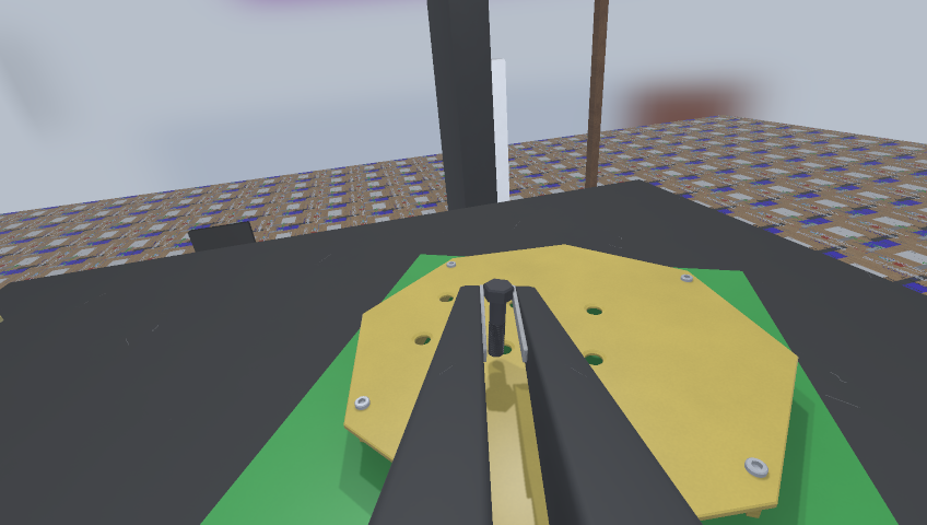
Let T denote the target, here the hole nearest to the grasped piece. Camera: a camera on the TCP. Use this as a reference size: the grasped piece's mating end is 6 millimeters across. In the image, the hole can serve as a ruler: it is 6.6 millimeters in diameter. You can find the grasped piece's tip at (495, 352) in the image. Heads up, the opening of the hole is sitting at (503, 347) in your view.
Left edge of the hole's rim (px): (494, 347)
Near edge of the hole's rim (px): (503, 352)
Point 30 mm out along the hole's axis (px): (500, 279)
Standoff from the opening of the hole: 4.0 mm
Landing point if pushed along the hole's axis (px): (496, 361)
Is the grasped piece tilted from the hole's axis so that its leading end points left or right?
Left
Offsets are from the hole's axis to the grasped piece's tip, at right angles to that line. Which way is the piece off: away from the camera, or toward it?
toward
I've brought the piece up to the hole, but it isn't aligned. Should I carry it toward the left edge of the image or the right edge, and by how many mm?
The right edge, 2.9 mm
